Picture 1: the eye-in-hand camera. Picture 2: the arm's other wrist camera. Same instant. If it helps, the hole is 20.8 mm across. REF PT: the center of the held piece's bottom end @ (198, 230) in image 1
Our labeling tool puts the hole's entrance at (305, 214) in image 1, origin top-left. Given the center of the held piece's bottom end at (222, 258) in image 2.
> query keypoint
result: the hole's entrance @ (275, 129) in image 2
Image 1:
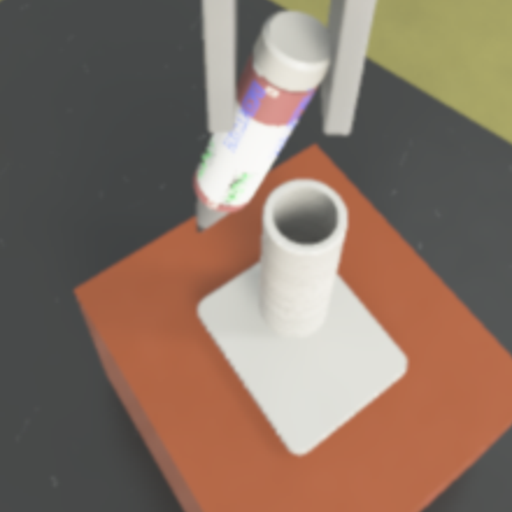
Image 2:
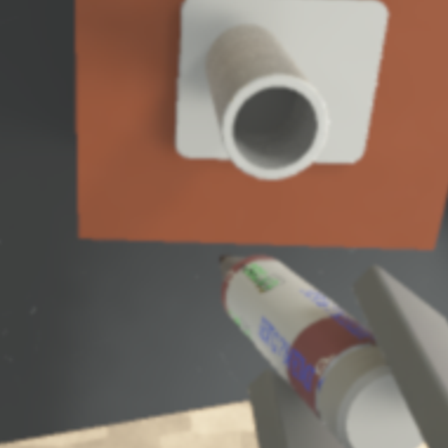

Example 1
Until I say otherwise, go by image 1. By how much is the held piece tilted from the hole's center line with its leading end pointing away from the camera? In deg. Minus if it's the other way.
1

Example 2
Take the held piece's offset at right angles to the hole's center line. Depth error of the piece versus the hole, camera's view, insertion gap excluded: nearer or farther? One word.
nearer

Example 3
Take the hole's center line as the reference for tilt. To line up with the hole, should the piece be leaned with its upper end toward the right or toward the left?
Its upper end should be leaned toward the left.

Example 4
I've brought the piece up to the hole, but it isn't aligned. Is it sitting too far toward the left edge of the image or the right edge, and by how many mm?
The left edge, 31.8 mm
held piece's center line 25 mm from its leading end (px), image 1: (220, 189)
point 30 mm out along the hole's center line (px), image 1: (313, 160)
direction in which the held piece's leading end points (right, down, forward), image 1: [-0.29, 0.60, 0.74]
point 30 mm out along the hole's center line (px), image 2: (295, 172)
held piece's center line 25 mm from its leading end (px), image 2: (253, 287)
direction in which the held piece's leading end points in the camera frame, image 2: [-0.20, -0.28, 0.94]
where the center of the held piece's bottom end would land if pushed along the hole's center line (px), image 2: (220, 246)
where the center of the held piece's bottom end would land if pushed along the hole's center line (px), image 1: (199, 242)

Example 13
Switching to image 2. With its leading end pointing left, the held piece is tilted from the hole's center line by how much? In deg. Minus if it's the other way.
14

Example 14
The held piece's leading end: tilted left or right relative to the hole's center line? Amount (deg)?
14° left
